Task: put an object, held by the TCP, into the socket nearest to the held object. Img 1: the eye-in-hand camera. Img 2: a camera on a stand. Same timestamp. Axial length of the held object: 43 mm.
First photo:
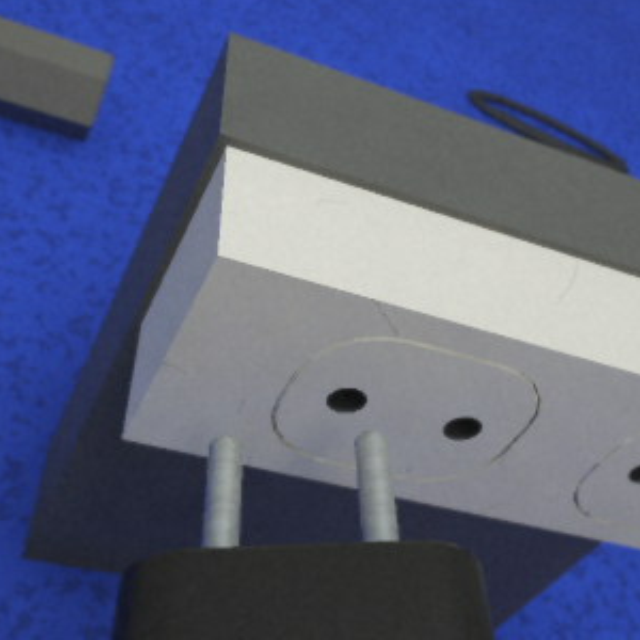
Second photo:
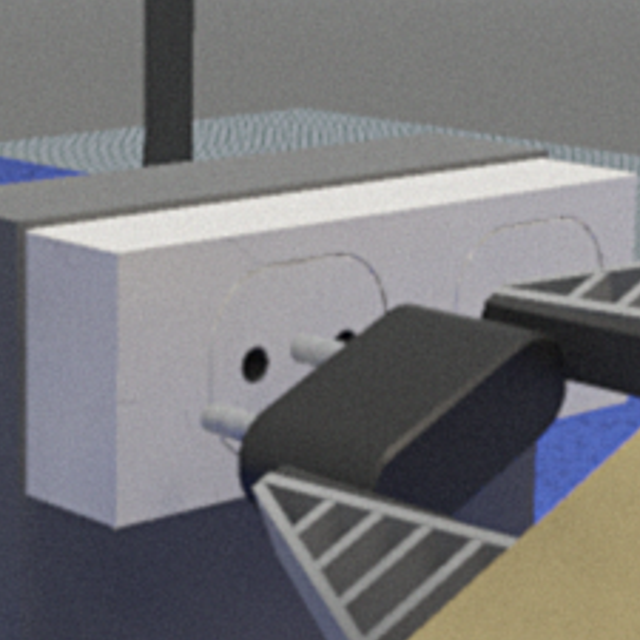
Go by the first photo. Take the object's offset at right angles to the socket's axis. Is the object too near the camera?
Yes
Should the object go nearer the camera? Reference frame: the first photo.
No
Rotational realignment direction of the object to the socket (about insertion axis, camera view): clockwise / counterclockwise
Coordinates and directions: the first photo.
clockwise
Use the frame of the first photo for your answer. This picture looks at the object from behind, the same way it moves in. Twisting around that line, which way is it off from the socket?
Counterclockwise.
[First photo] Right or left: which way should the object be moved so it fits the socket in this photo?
right
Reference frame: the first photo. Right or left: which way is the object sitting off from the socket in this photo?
left
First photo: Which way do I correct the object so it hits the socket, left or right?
right
